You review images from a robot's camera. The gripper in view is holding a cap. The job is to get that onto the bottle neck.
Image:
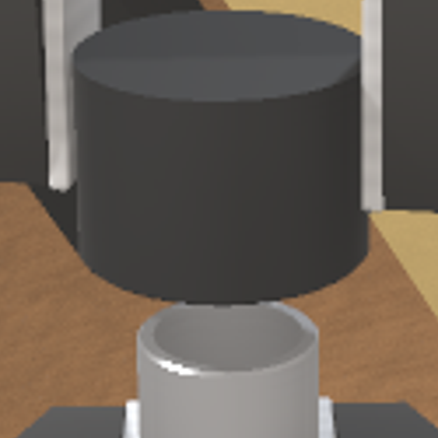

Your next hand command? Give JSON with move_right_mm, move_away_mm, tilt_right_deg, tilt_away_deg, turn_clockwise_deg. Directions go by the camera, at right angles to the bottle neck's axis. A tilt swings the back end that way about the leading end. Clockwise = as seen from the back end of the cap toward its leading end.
{"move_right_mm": 0.1, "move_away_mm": -0.3, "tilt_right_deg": 0, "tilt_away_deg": 0, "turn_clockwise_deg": 0}
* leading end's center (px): (224, 246)
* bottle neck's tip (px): (228, 332)
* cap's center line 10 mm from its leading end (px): (222, 82)
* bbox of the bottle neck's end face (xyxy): [137, 294, 319, 373]
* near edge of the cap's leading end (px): (225, 308)
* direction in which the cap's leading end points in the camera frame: [0.01, 0.96, 0.29]
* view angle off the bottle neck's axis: 64.6°
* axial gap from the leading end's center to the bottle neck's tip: 5.3 mm
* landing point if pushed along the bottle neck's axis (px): (225, 330)
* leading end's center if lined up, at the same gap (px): (226, 248)
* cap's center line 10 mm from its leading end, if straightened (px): (222, 82)
